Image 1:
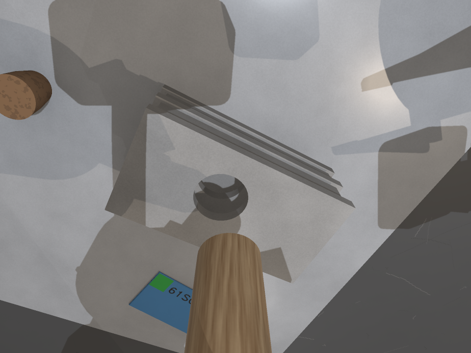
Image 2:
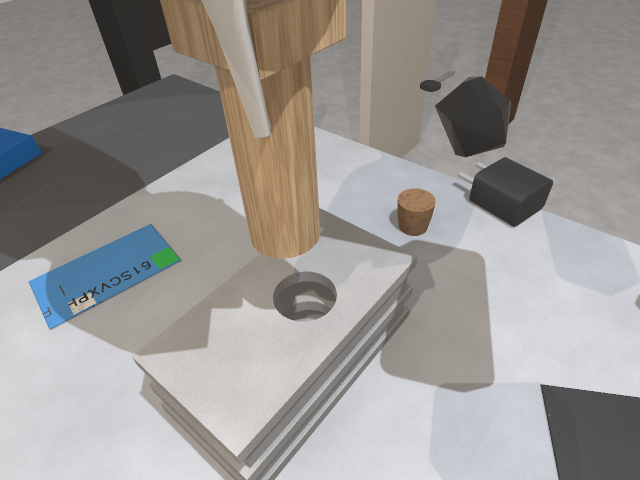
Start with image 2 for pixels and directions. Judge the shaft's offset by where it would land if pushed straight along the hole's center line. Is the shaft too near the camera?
Yes
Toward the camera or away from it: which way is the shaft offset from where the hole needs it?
Toward
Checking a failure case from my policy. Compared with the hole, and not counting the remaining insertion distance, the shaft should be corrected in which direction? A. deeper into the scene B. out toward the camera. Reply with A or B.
A
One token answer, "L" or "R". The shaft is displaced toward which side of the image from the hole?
L
